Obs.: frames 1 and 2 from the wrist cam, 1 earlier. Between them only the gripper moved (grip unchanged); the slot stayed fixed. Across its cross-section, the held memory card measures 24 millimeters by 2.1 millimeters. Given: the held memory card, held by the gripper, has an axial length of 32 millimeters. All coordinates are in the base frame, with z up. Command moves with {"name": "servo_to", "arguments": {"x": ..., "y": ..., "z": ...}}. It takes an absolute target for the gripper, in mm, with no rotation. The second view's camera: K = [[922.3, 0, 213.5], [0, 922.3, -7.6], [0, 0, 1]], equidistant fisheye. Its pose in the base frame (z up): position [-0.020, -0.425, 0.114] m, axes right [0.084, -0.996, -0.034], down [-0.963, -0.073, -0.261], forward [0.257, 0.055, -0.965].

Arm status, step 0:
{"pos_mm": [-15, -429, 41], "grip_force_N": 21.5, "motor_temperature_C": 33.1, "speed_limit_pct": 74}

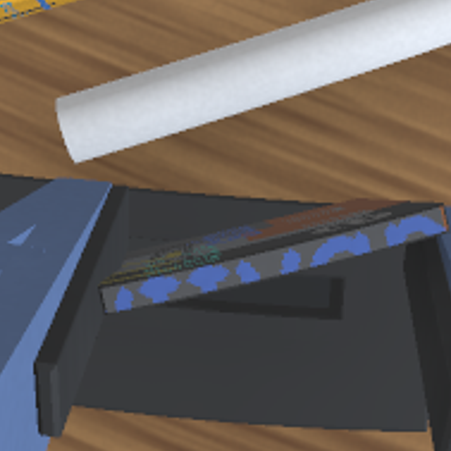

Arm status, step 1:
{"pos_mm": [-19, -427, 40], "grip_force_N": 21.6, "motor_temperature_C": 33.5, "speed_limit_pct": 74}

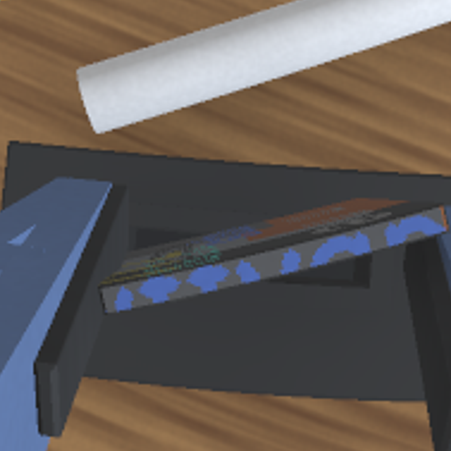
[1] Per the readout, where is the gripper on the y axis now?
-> -427
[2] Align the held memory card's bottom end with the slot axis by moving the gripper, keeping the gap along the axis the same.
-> {"name": "servo_to", "arguments": {"x": -21, "y": -427, "z": 40}}
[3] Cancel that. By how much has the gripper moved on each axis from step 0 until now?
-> [-4, 2, -1]
